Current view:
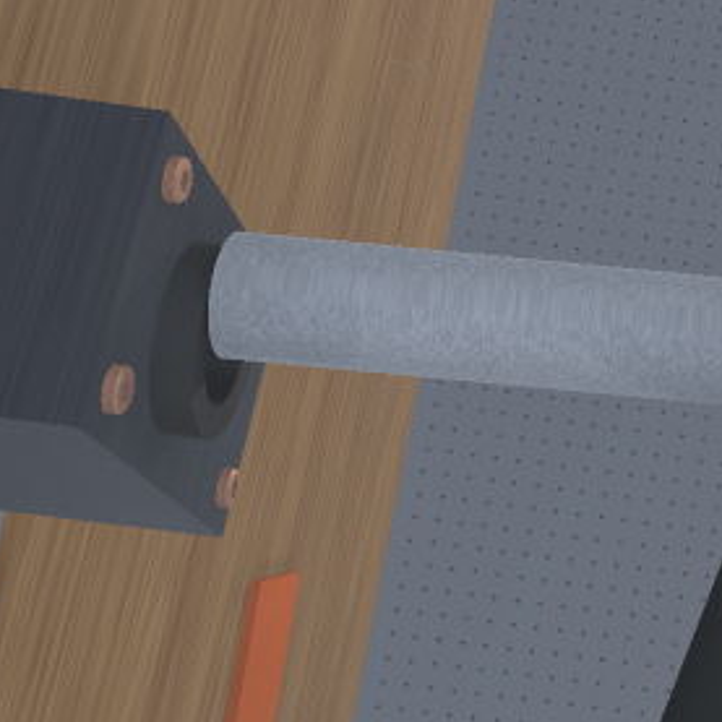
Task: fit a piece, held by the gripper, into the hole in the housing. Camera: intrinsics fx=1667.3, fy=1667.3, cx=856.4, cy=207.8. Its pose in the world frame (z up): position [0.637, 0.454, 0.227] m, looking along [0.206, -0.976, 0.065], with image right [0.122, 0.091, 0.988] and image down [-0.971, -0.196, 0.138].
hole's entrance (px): (227, 342)
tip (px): (231, 294)
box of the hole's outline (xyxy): [205, 279, 248, 405]
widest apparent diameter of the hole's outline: 128 px
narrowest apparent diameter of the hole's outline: 37 px
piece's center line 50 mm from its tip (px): (673, 336)
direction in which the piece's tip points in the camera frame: [-0.99, -0.10, -0.04]
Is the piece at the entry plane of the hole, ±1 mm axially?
yes
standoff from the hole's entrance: 0.5 mm
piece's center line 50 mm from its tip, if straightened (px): (671, 353)
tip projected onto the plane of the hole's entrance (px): (226, 294)
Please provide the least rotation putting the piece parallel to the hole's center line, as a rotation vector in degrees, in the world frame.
[2, -2, 0]
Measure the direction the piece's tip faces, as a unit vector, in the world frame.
[-0.04, -0.03, -1.00]
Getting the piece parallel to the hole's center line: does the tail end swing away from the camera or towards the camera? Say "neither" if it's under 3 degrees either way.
neither
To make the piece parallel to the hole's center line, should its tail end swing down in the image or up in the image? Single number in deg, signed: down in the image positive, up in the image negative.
2
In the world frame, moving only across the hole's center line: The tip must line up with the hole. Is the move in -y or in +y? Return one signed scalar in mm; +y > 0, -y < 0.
-4.0
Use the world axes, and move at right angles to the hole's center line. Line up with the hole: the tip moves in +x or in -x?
-x
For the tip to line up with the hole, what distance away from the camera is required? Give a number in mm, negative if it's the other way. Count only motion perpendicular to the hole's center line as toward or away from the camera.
3.5
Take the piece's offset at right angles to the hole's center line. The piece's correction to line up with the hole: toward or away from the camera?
Away
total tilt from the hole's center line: 3 degrees
